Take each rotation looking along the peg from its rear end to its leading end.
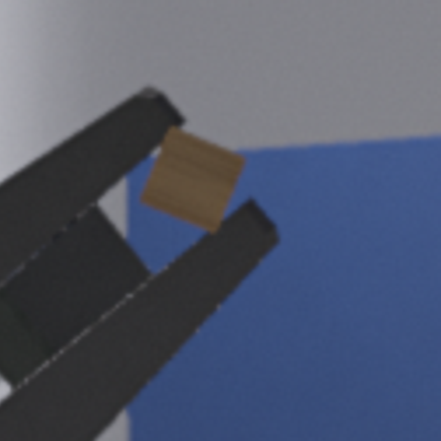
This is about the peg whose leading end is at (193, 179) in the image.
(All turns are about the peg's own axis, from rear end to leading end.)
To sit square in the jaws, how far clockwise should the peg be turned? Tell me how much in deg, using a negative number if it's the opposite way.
-27
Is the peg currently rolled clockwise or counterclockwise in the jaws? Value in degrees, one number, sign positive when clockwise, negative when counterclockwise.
27
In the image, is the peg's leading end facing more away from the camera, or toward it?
Toward
